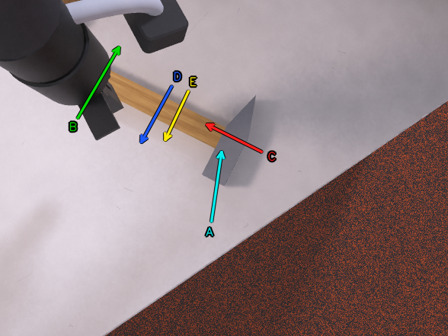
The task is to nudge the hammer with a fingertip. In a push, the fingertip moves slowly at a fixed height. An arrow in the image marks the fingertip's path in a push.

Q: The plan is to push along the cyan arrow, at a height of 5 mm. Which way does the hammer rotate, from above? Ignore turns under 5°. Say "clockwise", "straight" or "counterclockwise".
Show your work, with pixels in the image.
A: The push goes from (211, 221) to (221, 151).
In the image, it goes mostly up.
The center of mass is at (221, 141).
The push's line passes through the center of mass.
Pushing up, through the center of mass, slides it with almost no turn.
Answer: straight
